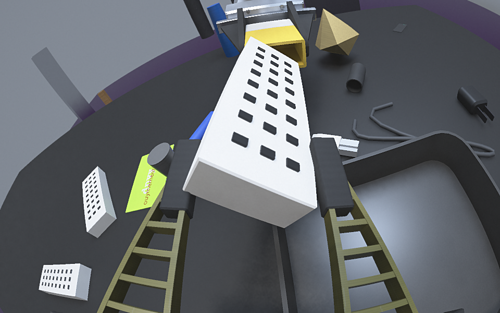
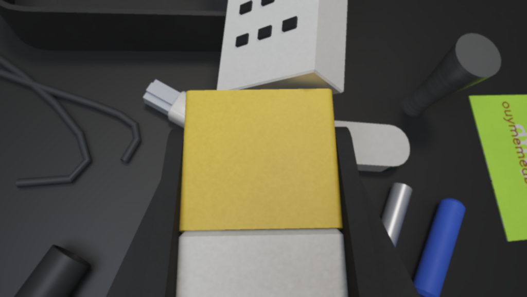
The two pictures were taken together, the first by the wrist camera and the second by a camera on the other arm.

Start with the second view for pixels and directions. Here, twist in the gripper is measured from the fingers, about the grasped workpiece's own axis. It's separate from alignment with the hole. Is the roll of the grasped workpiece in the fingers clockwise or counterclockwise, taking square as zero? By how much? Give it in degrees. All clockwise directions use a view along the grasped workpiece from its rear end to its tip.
30° clockwise

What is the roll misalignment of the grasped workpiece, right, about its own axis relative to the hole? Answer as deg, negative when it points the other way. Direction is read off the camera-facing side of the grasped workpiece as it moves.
-38

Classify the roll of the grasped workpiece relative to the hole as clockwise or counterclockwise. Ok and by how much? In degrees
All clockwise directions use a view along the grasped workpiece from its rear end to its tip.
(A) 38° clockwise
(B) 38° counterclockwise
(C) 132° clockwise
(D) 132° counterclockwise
A

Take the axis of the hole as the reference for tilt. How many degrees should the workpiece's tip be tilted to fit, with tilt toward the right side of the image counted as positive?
6°

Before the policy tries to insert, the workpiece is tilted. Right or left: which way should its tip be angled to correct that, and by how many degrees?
Right, 6 degrees

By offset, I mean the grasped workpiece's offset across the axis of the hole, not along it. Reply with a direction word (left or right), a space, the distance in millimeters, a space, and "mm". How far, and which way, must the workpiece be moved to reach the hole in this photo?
left 5.8 mm

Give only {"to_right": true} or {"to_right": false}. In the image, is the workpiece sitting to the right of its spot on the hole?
{"to_right": true}

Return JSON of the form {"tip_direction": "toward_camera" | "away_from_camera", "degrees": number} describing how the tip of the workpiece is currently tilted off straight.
{"tip_direction": "away_from_camera", "degrees": 4}

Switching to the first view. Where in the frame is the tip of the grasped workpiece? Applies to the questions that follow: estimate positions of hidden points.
(268, 59)

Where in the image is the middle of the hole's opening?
(276, 56)

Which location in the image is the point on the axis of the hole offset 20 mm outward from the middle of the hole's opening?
(279, 68)

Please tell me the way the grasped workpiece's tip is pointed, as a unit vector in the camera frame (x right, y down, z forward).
[0.12, -0.71, 0.69]

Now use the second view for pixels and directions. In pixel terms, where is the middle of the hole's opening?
(259, 105)

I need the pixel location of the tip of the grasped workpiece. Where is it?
(277, 93)

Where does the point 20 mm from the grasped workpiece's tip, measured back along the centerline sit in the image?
(282, 36)

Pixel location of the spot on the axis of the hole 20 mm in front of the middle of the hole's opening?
(258, 50)

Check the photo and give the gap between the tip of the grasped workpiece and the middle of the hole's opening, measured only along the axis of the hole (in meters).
0.0037

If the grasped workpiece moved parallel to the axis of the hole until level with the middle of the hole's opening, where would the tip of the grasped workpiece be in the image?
(277, 104)

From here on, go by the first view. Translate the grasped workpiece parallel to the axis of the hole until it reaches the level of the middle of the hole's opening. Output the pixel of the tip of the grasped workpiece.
(268, 57)

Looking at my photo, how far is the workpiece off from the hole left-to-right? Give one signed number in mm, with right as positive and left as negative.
-5.7 mm
